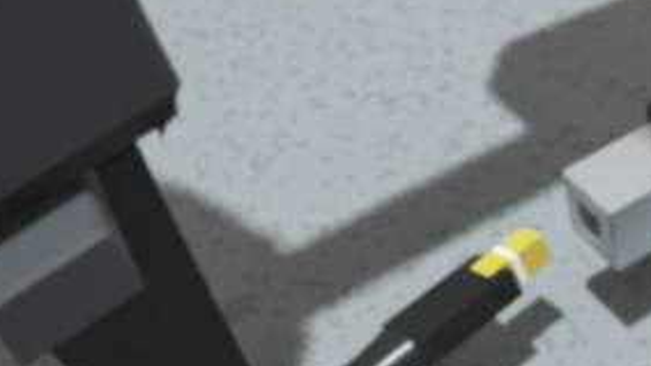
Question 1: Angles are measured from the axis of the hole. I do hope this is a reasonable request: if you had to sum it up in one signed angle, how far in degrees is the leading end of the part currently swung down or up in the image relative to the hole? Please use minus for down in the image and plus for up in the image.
+8°
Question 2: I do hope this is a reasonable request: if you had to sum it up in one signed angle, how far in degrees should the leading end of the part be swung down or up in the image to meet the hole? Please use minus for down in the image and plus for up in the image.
-8°
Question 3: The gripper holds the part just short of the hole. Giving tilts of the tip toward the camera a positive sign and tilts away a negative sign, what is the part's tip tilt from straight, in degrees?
-6°
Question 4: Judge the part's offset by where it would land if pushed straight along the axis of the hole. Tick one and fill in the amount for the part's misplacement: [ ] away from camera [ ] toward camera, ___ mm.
Away from camera, 7.6 mm
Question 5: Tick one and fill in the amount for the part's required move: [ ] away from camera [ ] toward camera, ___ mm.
Toward camera, 7.6 mm
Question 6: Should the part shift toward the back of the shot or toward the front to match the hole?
Toward the front
